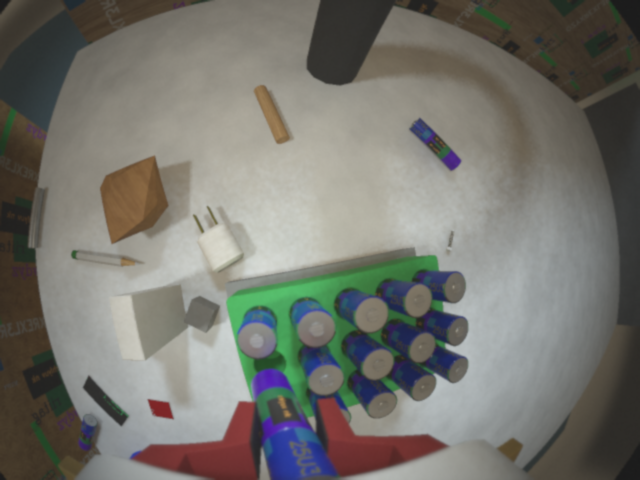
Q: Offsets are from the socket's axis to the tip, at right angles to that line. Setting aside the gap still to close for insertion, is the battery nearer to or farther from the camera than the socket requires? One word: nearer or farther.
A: nearer
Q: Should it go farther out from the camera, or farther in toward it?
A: Farther out from the camera, 1.3 mm.
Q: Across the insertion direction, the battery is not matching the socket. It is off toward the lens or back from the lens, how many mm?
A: Toward the lens, 1.3 mm.
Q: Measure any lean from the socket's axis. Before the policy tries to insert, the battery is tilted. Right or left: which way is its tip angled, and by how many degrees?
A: Left, 8 degrees
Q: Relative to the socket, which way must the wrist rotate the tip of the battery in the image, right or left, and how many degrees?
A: Right, 8 degrees
